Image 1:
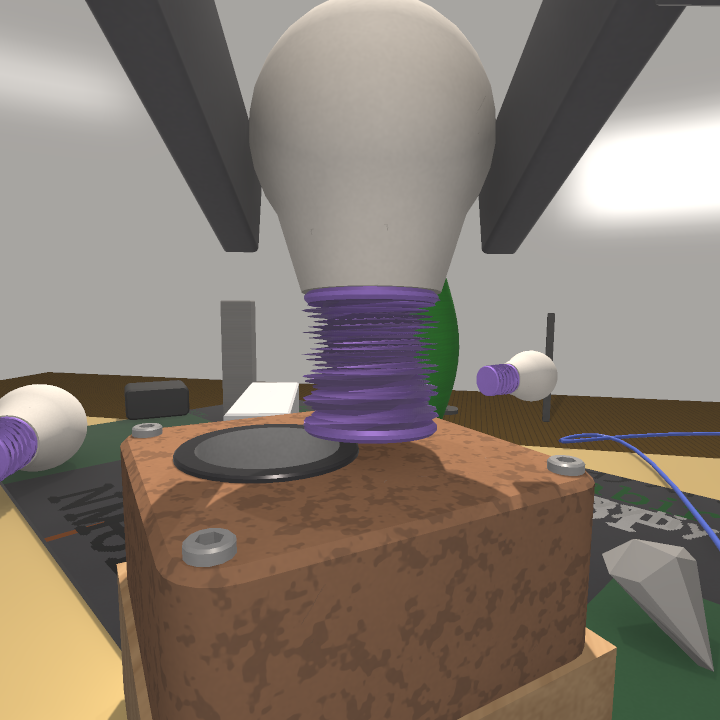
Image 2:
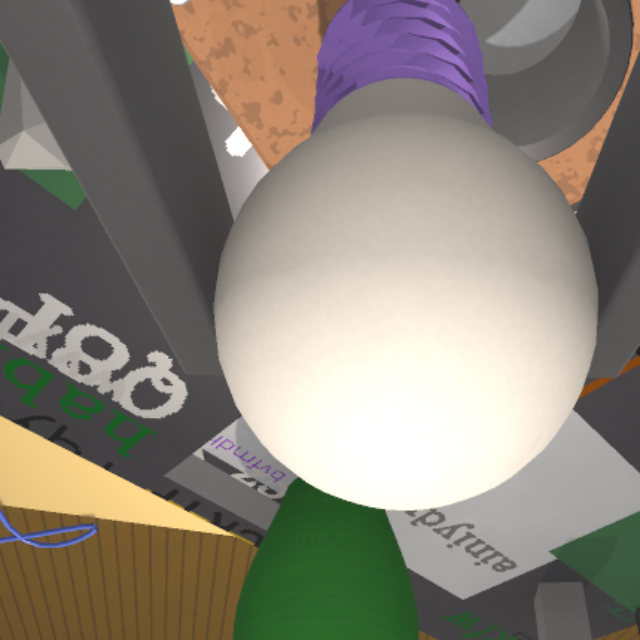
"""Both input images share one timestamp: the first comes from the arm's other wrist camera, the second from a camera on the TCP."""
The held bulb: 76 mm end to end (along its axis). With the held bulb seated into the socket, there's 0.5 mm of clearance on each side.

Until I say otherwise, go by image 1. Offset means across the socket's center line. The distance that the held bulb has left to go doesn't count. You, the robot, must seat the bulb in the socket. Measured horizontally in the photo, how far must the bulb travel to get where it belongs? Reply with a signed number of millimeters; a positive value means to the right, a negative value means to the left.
-19 mm
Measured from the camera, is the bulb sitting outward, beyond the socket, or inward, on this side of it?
Inward
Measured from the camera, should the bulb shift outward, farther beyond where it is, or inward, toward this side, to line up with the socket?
Outward
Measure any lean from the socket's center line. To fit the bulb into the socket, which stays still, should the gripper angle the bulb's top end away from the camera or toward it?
Angle the top end 5 degrees toward the camera.
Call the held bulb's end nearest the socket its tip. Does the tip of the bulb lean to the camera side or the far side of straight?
It leans to the camera side, by 5°.
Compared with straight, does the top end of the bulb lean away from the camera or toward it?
away
